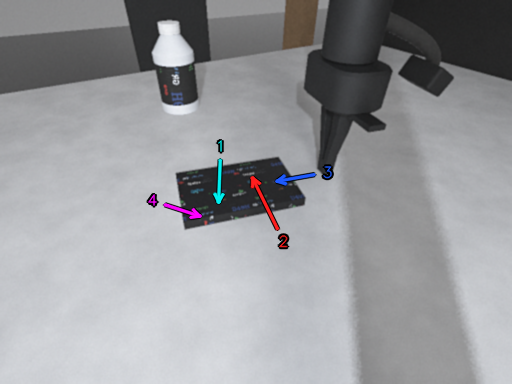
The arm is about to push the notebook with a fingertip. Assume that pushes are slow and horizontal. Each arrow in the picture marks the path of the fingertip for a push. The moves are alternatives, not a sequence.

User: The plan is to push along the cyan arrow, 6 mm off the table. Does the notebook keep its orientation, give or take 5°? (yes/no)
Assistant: no

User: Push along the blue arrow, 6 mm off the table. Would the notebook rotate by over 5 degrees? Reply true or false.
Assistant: false
